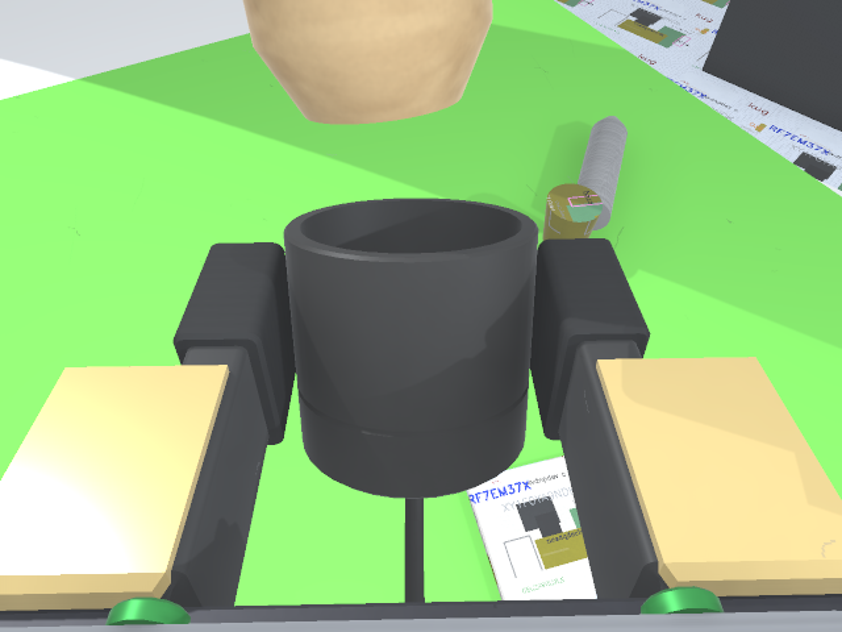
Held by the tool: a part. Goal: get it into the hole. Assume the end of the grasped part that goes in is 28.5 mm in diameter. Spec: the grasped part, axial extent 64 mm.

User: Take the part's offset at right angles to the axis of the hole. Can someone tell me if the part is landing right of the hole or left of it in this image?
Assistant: It's landing left of it.

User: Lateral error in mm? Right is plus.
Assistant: -3 mm

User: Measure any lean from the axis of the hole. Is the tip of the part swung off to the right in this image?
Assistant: Yes.

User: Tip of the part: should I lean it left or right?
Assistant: Left.

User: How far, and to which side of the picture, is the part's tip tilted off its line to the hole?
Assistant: 6° to the right

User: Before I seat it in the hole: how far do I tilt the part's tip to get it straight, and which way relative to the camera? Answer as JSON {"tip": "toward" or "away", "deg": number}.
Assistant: {"tip": "toward", "deg": 8}

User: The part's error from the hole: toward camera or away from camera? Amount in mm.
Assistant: Away from camera, 2 mm.

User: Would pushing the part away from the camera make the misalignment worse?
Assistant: Yes
